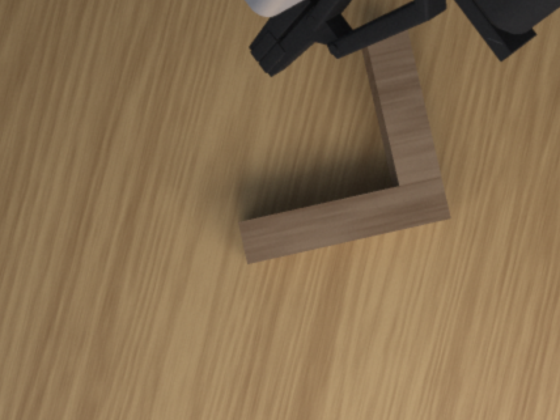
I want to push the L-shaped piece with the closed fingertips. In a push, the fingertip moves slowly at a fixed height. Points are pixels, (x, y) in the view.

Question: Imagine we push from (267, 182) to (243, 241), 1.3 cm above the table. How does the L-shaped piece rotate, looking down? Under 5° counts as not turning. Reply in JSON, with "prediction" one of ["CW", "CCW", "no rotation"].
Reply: {"prediction": "CCW"}
